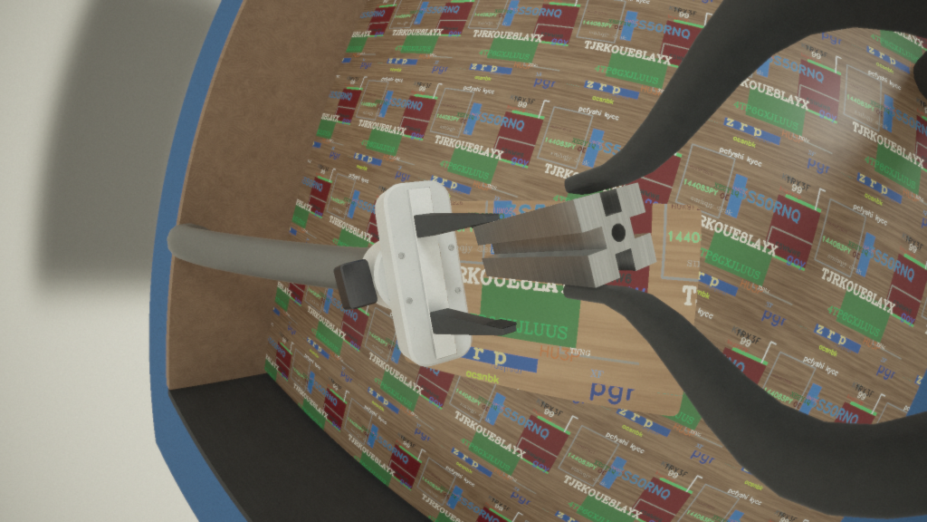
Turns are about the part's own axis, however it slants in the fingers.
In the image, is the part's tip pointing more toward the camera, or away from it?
Away
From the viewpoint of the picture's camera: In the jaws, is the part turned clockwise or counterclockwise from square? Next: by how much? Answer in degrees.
18 deg counterclockwise
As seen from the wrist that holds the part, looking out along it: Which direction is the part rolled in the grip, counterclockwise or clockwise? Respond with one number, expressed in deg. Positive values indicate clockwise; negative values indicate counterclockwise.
-18
